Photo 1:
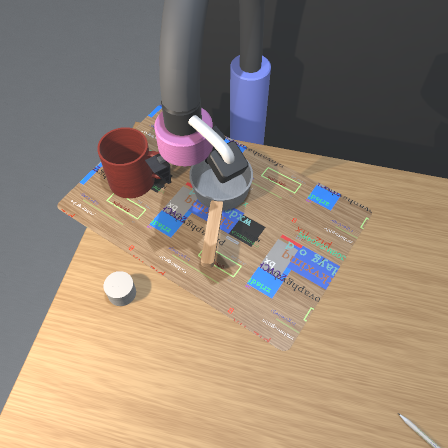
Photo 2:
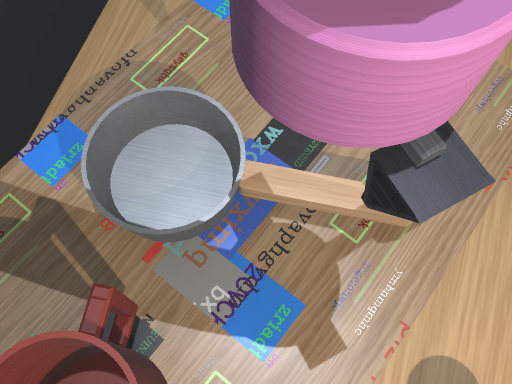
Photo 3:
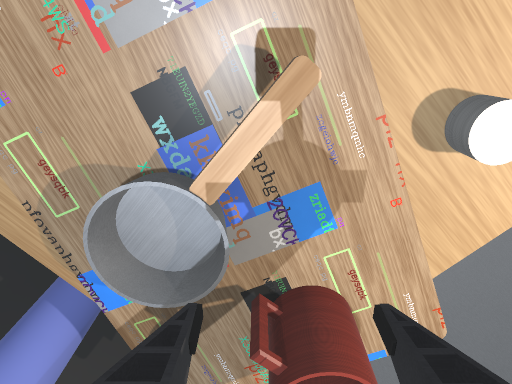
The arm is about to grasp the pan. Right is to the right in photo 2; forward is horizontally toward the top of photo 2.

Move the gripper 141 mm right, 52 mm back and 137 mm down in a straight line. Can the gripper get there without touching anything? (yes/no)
yes
